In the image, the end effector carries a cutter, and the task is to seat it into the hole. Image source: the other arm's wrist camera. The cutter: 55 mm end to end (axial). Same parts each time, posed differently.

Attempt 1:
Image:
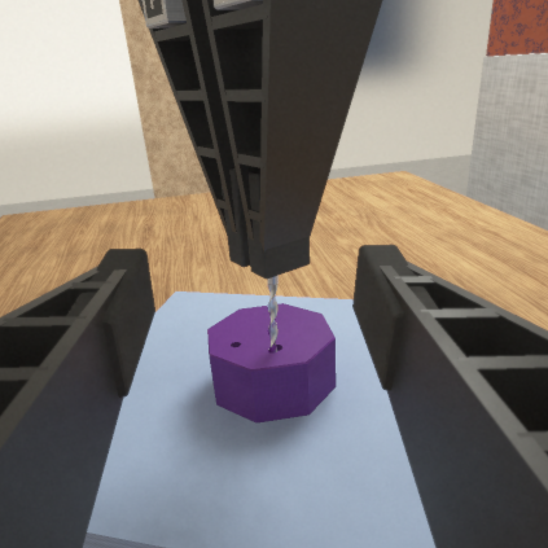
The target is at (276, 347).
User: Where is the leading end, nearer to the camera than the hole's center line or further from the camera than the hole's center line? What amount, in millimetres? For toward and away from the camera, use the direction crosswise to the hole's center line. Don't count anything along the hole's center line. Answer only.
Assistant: nearer, 3.4 mm
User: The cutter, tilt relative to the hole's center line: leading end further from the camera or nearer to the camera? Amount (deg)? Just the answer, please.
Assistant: nearer, 2°
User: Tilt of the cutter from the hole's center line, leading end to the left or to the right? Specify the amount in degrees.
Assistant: left, 4°
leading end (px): (272, 351)
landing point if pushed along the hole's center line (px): (272, 352)

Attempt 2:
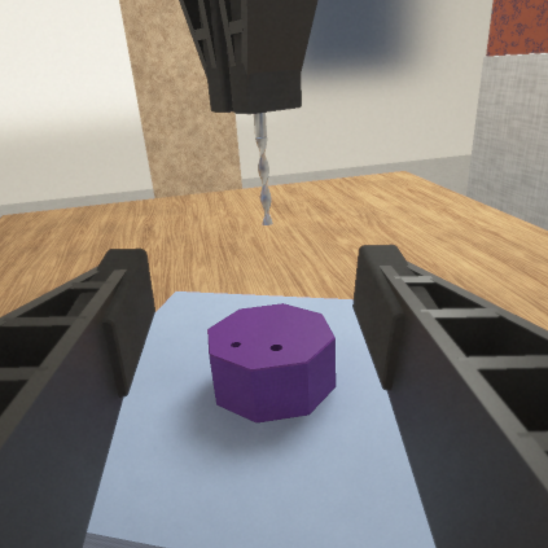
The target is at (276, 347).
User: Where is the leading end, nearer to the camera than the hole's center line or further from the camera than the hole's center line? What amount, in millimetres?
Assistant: 0.0 mm
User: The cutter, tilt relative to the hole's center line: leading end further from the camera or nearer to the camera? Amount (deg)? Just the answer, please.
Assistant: 0°
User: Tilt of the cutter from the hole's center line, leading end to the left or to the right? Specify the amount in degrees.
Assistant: 0°
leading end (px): (267, 224)
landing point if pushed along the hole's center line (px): (276, 347)

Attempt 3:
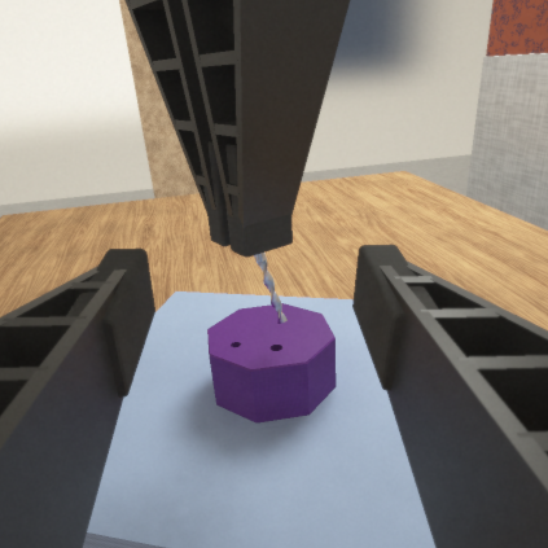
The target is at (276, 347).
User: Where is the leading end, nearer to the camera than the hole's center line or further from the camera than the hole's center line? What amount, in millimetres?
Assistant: further, 1.6 mm
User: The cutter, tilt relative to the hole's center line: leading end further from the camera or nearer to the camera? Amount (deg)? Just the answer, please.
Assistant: further, 9°
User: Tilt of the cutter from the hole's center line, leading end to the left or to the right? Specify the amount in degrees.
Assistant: right, 12°
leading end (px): (282, 321)
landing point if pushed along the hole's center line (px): (284, 345)

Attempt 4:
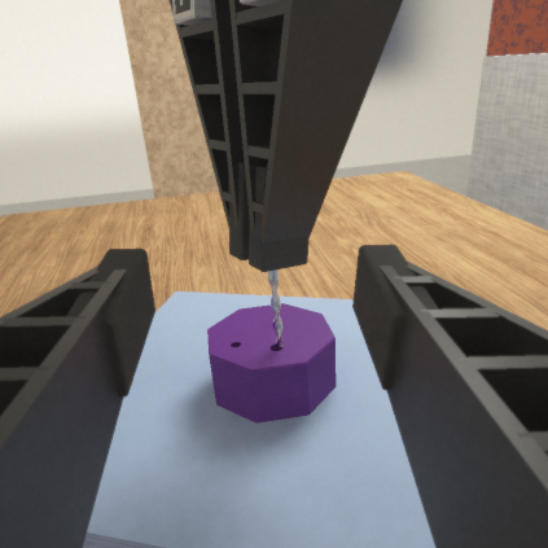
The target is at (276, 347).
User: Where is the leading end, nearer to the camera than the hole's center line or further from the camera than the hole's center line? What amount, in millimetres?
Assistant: further, 0.7 mm
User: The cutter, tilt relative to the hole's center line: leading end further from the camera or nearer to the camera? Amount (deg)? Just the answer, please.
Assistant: nearer, 2°
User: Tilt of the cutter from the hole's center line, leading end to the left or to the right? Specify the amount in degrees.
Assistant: right, 1°
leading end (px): (279, 346)
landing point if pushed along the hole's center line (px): (279, 346)

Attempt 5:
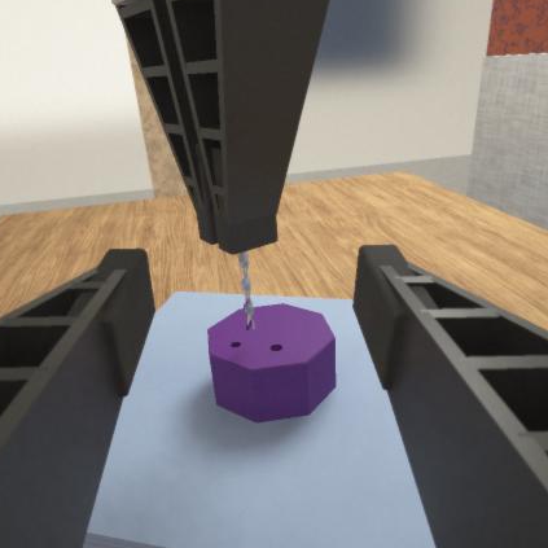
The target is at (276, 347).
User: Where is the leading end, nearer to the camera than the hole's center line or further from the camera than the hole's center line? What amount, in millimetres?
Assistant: further, 3.6 mm
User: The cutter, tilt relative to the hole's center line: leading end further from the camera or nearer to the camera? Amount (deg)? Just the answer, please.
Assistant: 0°
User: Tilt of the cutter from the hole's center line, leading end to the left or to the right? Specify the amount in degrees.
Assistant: 0°
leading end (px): (250, 328)
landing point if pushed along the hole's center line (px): (252, 345)
